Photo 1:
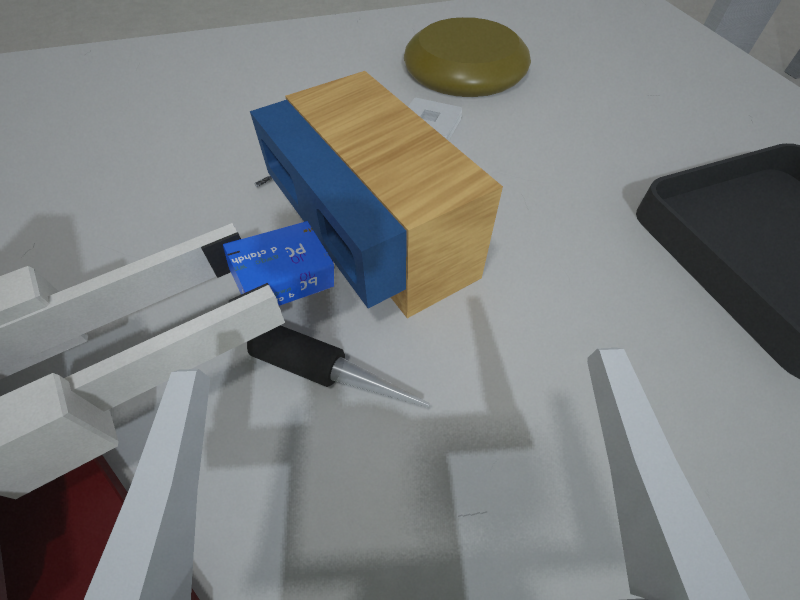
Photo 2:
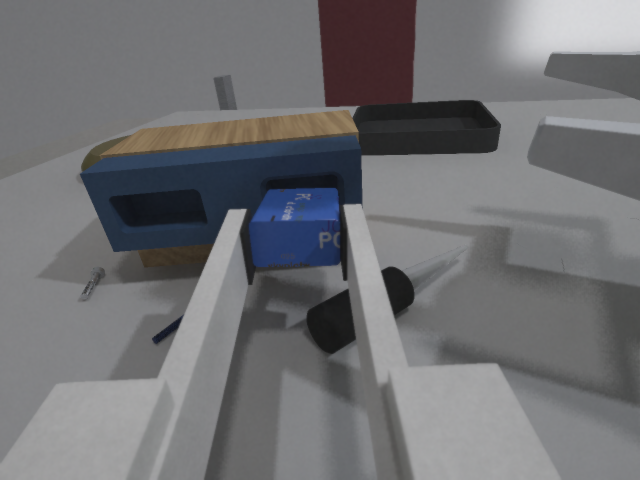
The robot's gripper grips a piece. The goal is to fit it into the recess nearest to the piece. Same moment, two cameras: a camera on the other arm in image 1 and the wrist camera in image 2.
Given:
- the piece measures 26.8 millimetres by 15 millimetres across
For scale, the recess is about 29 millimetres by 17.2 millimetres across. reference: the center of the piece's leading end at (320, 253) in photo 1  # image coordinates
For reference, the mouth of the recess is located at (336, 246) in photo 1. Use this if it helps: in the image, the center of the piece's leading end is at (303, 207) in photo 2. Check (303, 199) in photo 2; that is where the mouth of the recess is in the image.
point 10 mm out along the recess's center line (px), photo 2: (303, 210)
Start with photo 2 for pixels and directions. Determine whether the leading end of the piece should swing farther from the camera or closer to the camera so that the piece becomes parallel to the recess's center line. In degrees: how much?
7.0 degrees closer
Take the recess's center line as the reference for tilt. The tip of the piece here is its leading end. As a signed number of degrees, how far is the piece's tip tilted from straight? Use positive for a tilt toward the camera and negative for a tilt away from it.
-7.0°
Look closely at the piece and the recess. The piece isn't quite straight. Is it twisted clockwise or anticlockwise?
clockwise
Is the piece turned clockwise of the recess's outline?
Yes.
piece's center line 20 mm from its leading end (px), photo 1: (272, 268)
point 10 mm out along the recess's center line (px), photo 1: (314, 256)
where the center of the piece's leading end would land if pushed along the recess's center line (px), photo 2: (303, 199)
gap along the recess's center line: 8 mm
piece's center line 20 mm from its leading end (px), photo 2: (299, 226)
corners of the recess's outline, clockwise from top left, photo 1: (317, 210), (351, 254), (355, 282), (323, 239)
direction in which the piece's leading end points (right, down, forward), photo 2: [0.03, -0.40, 0.92]
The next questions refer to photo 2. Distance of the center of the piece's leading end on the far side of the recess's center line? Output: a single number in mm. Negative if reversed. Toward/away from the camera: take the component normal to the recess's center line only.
0
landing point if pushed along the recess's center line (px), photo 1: (336, 246)
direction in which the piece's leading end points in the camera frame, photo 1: [0.86, -0.33, 0.40]
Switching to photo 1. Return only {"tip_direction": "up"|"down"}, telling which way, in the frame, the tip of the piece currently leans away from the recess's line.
{"tip_direction": "down"}
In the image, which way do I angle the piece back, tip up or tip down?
Tip up
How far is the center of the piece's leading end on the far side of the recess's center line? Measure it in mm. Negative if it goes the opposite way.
0
